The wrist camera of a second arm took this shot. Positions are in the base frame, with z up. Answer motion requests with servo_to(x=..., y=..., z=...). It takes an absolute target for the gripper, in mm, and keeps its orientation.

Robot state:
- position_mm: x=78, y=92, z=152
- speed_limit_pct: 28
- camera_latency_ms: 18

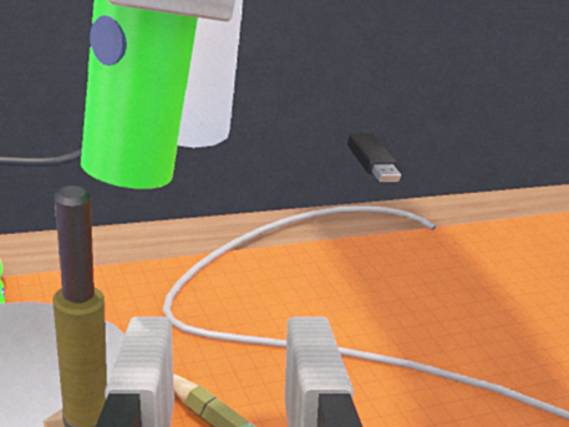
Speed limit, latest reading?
28%
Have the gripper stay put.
servo_to(x=78, y=92, z=152)
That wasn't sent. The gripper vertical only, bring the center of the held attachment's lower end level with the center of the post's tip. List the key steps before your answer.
Now at x=78, y=92, z=152
Move by x=0, y=0, z=-3
x: 78 + 0 = 78
y: 92 + 0 = 92
z: 152 - 3 = 149
=> servo_to(x=78, y=92, z=149)
